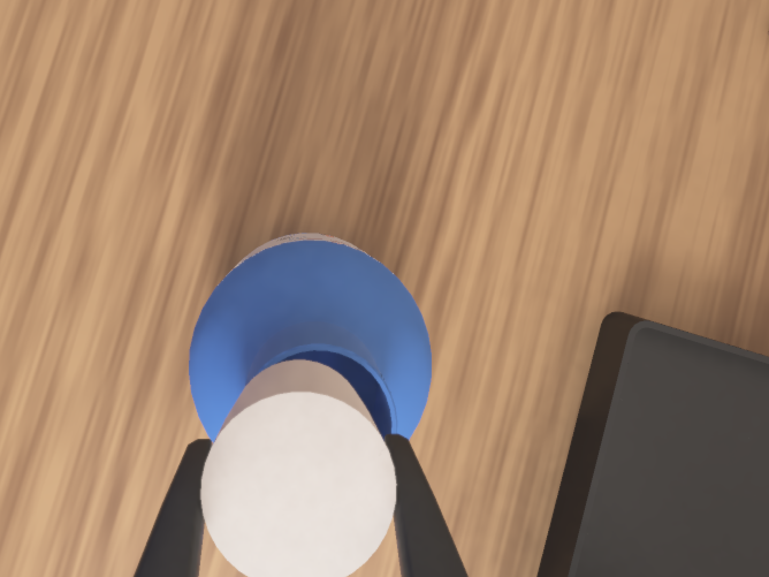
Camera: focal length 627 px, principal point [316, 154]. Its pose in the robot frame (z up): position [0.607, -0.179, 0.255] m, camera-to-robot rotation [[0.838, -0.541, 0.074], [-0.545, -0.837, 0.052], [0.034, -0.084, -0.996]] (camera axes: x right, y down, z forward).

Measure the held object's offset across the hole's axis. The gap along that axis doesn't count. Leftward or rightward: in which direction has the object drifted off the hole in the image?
Leftward
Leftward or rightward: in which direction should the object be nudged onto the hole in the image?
Rightward
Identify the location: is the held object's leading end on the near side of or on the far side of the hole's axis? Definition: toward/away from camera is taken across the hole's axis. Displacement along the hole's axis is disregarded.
near side
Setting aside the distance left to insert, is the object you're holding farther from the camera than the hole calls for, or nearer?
Nearer
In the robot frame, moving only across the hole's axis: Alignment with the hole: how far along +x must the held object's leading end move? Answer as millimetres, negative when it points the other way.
3.1
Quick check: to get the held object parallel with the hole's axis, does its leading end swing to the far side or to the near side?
far side
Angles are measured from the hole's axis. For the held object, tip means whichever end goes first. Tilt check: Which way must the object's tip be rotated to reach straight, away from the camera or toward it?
The tip must be rotated 3° away from the camera.
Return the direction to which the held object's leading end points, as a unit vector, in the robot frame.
[0.03, 0.05, -1.00]
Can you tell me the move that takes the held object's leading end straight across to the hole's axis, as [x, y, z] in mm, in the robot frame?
[3.1, -2.8, 0.0]
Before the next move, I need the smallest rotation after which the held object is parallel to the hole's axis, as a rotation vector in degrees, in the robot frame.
[-3, 2, 0]
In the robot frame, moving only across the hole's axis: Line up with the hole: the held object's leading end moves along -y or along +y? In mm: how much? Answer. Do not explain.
2.8 mm -y
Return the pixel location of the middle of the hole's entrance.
[317, 426]
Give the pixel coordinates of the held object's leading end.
[298, 427]
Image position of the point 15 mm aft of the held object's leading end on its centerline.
[298, 459]
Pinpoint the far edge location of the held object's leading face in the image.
[302, 495]
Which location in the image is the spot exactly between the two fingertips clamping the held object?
[298, 443]
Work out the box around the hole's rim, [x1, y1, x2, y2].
[242, 350, 391, 504]
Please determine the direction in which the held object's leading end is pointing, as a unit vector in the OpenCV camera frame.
[-0.03, 0.03, 1.00]
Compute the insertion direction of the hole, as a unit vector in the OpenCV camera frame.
[-0.03, 0.08, 1.00]
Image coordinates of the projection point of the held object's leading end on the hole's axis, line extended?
[317, 430]
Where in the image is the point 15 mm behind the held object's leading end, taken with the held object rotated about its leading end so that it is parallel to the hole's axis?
[298, 455]
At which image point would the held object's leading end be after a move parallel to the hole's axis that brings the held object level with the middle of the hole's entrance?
[298, 423]
